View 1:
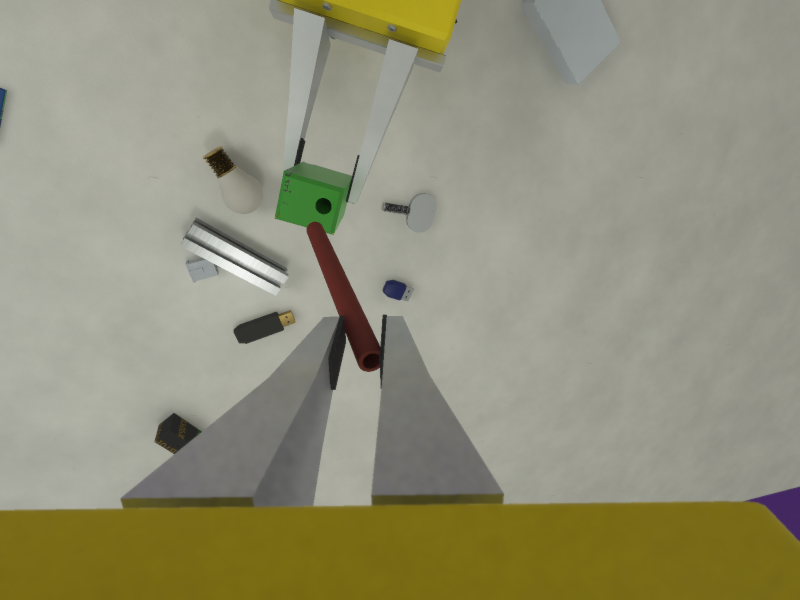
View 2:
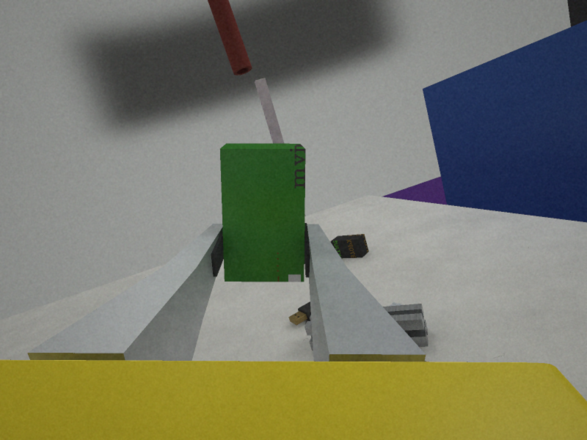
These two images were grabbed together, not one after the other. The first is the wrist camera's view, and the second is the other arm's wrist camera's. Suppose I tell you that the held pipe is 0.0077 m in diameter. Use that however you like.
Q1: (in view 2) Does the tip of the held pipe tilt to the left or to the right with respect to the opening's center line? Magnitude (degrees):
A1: Right, 18.8°

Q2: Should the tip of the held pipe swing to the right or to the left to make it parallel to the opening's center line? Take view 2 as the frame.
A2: Left

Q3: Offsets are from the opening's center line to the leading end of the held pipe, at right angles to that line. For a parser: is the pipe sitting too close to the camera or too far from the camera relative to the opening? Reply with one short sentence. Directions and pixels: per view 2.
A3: It is too far from the camera.

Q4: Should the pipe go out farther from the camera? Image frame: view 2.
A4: No

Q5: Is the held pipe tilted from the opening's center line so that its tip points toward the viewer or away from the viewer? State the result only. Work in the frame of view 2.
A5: Toward

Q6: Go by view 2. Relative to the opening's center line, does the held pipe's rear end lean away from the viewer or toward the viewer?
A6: Away
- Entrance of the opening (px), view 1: (323, 206)
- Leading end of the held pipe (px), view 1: (314, 229)
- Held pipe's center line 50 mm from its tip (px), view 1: (336, 280)
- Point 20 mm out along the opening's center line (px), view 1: (317, 214)
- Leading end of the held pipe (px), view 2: (242, 70)
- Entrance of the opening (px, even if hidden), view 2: (246, 144)
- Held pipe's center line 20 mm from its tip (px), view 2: (225, 20)
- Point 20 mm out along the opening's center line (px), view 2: (245, 91)
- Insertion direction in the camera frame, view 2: [0.00, 0.98, 0.18]
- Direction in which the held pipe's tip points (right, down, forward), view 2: [0.33, 0.94, 0.11]
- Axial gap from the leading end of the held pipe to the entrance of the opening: 28 mm
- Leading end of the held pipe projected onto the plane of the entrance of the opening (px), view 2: (244, 144)
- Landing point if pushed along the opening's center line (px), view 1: (324, 216)

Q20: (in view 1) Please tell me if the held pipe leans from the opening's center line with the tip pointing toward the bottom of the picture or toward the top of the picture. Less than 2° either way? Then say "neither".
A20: Up
